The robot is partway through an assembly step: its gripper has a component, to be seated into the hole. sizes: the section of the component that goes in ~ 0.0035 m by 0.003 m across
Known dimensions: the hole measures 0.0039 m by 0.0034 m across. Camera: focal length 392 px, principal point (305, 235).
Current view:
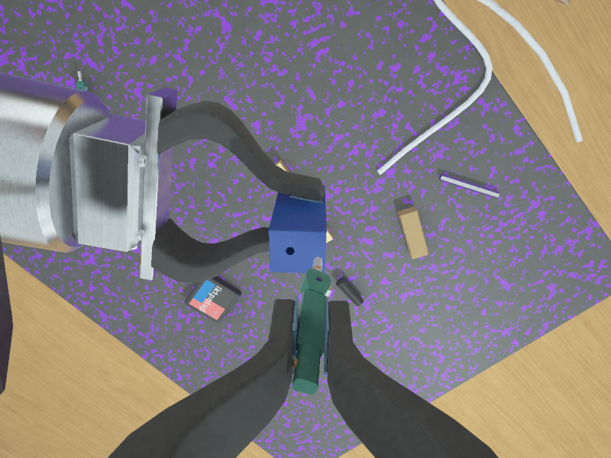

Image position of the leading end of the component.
(318, 260)

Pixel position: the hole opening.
(290, 251)

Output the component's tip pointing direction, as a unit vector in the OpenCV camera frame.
[0.08, -0.48, 0.87]

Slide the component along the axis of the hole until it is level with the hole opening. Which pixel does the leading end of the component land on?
(318, 247)

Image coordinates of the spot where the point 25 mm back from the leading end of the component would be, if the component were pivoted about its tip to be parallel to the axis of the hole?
(317, 301)

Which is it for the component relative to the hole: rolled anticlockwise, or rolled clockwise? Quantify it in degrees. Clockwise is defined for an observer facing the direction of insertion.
Hard to tell from this view: probably between 39° clockwise and 9° clockwise. A closer look or another angle would help.

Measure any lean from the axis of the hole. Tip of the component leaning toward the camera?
Yes

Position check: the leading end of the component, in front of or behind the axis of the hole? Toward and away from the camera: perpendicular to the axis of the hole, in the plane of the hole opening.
In front

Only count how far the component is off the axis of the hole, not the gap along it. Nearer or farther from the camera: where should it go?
farther

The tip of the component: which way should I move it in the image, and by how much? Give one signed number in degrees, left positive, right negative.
3°

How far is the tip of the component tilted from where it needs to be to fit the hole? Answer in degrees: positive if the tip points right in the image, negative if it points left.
+3°
